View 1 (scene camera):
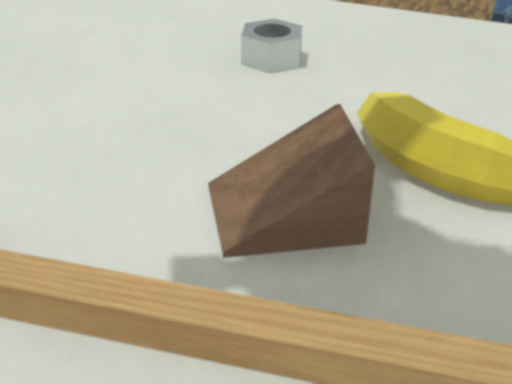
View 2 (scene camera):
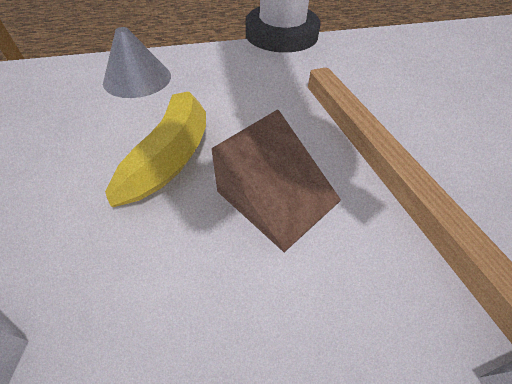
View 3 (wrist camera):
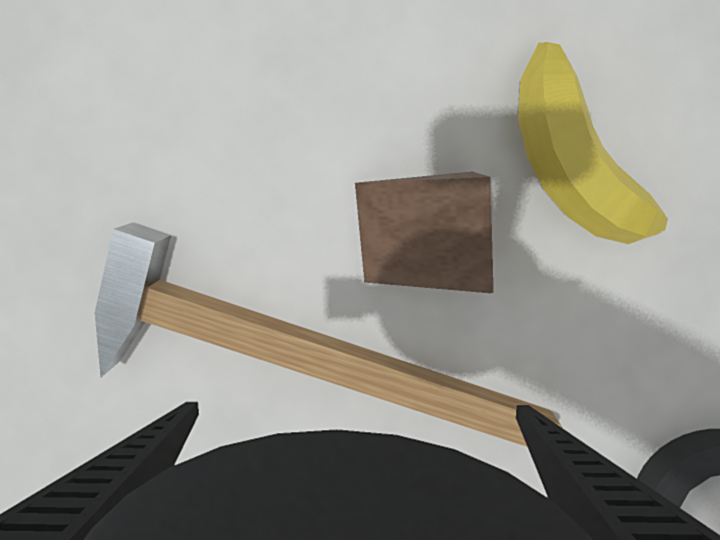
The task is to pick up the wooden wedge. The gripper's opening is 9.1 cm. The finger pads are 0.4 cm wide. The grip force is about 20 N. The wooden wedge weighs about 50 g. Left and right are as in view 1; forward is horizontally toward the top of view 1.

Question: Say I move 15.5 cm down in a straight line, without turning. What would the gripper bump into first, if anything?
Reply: The wooden wedge
